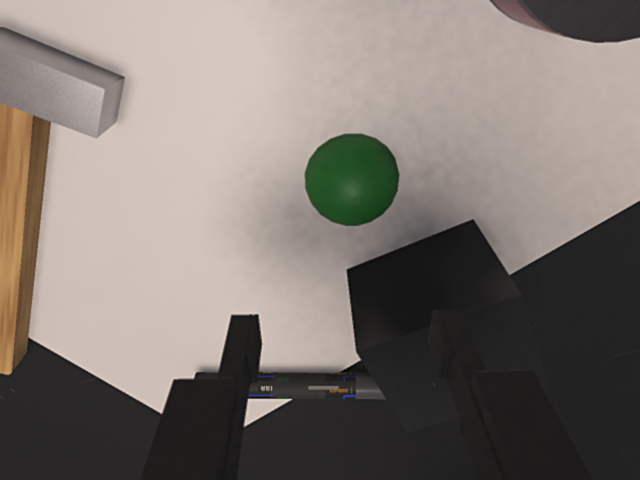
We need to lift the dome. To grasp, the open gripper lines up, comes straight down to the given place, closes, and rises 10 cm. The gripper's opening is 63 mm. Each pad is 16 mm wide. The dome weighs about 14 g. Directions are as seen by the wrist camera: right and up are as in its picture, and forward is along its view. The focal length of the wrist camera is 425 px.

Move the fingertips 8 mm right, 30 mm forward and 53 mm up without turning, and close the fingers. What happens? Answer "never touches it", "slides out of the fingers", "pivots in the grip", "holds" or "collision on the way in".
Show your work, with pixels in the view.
Open fingertips: (287, 196) and (429, 193)
Their height above the table: 15 mm
Way in: clear.
The fingers overlap it by 7 mm from their tips.
They meet a corner or a slope.
That's too steep for friction to hold.
Answer: slides out of the fingers
